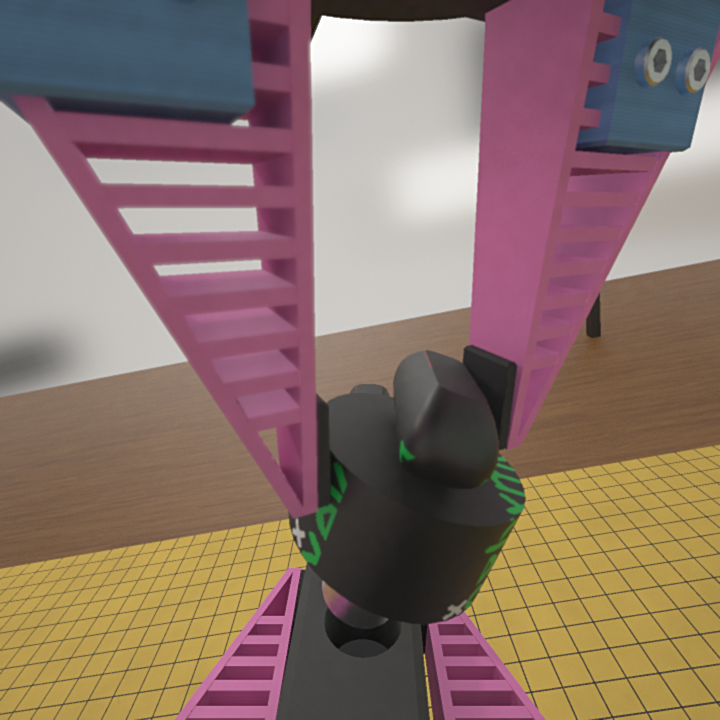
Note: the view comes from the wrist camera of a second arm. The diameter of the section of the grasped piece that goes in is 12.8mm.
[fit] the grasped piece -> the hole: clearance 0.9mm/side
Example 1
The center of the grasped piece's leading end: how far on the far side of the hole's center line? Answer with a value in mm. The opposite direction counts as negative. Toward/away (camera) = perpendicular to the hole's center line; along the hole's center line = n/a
-3.5
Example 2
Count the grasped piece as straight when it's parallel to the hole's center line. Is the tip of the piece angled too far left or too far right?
Too far left
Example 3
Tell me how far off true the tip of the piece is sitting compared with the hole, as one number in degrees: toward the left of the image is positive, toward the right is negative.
19°
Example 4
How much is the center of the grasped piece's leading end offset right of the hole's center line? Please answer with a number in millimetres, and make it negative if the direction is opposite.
-1.2
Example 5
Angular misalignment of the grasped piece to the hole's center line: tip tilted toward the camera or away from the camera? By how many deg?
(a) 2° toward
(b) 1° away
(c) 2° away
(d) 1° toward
a
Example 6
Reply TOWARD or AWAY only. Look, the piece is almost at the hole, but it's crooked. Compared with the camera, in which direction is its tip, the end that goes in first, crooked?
TOWARD
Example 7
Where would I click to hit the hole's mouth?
(363, 619)
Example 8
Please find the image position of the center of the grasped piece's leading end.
(356, 596)
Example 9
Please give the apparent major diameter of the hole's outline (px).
78 px
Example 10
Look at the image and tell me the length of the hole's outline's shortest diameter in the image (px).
70 px
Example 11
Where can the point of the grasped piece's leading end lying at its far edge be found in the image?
(356, 569)
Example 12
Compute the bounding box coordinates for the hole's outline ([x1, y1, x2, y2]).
[324, 587, 402, 657]
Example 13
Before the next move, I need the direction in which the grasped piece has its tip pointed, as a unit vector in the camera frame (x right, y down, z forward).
[-0.32, 0.90, 0.29]
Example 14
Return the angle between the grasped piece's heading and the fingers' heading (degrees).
19°
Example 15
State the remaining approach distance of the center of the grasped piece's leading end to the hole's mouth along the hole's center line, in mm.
9.7 mm
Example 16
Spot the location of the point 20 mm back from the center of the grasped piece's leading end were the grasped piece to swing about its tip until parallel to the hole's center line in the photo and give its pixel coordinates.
(356, 499)
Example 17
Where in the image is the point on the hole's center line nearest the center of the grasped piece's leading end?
(363, 579)
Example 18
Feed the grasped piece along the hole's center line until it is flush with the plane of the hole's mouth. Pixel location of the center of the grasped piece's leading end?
(356, 637)
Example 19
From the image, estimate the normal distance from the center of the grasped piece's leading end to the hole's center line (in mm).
3.7 mm
